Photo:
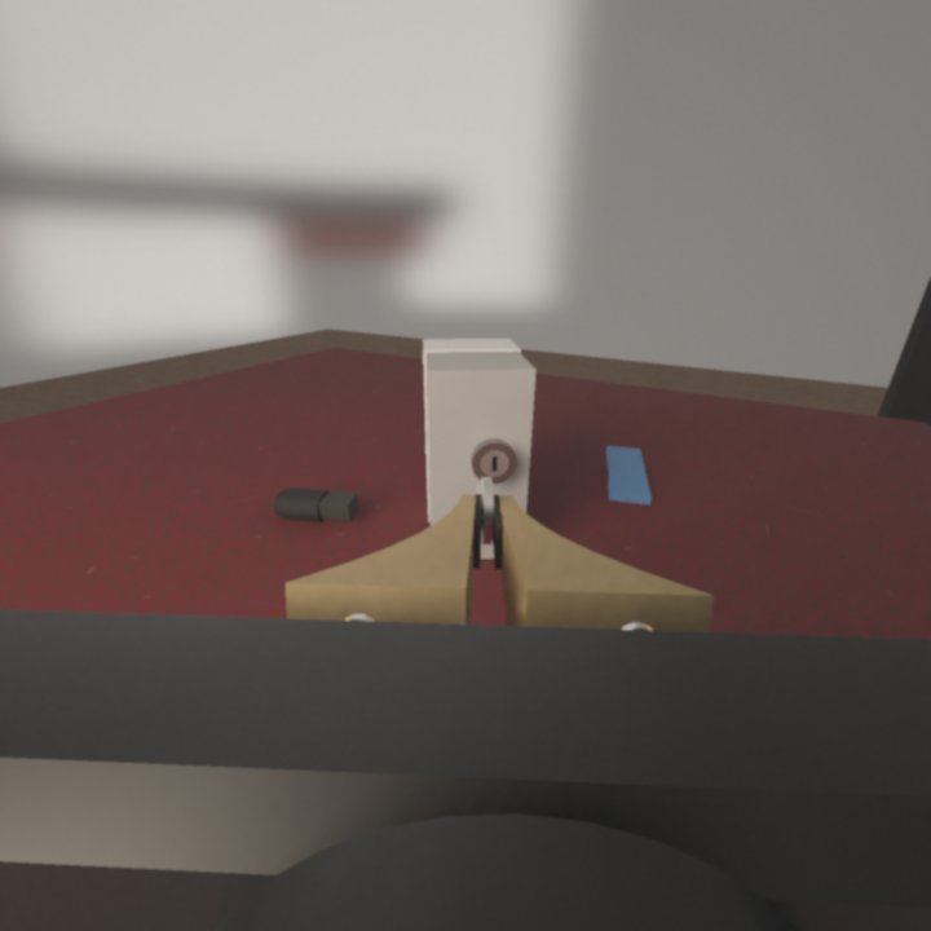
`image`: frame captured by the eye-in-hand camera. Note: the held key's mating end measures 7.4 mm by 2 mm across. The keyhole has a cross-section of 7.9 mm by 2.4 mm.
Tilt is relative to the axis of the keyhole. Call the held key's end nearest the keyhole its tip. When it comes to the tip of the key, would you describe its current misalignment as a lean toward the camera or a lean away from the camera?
Away

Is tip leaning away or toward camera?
away

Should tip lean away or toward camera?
toward

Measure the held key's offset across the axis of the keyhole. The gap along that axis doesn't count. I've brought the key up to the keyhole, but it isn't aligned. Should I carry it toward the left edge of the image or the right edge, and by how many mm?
The right edge, 9.5 mm
